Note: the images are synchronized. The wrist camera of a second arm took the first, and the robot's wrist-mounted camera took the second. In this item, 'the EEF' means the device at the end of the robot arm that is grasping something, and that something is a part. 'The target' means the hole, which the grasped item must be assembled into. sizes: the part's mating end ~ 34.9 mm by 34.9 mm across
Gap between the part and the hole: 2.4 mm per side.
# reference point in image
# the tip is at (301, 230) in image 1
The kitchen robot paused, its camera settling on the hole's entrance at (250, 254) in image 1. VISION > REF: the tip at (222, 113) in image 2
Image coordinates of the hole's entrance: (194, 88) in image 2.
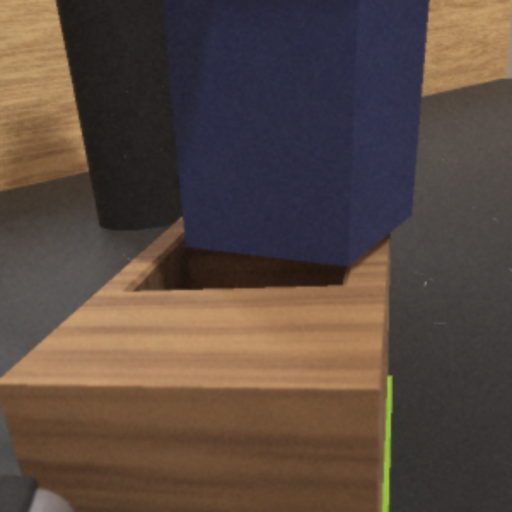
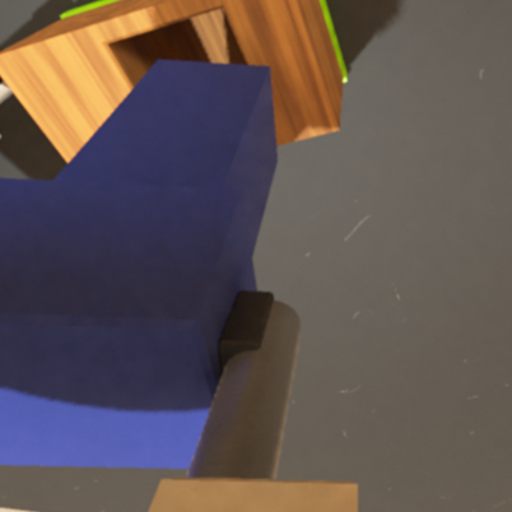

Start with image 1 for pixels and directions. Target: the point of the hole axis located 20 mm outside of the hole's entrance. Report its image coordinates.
(242, 152)
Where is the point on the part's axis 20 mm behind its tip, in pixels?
(301, 127)
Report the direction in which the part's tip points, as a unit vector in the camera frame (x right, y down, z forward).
[0.08, 0.86, 0.51]
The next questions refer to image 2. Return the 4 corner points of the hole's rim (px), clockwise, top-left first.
(105, 44), (222, 8), (272, 127), (171, 153)
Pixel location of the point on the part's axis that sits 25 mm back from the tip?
(203, 152)
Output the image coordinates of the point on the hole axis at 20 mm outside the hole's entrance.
(175, 113)
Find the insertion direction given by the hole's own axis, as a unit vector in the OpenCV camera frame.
[-0.02, -0.63, 0.78]
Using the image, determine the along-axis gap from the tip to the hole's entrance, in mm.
2.8 mm
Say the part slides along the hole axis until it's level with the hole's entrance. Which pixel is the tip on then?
(224, 110)
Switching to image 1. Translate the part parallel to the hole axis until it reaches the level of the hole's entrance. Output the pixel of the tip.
(302, 243)
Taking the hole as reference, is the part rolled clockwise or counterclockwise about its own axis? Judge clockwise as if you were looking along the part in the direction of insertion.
Clockwise
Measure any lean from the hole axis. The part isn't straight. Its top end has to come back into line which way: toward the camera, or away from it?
away
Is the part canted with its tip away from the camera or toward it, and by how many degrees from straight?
Tip away from the camera, 1.8°
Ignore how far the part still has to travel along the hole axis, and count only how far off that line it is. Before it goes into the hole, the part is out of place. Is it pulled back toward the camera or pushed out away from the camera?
Pushed out
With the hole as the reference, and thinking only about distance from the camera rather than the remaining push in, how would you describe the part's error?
Further from the camera than the target
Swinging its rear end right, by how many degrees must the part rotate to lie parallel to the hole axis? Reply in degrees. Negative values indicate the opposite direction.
-2.4
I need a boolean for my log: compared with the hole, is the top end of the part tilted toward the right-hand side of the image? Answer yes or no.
yes
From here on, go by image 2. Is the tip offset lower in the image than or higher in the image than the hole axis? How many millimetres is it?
Lower, 7.8 mm
